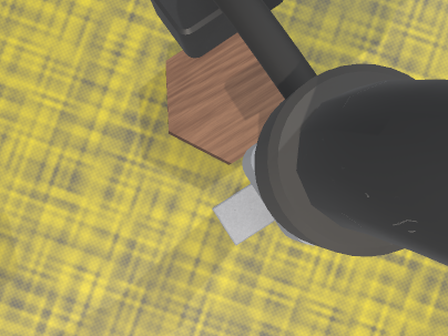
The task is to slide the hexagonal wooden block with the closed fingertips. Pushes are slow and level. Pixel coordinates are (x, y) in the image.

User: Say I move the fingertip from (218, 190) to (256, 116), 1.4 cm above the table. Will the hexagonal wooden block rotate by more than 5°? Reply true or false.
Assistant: true
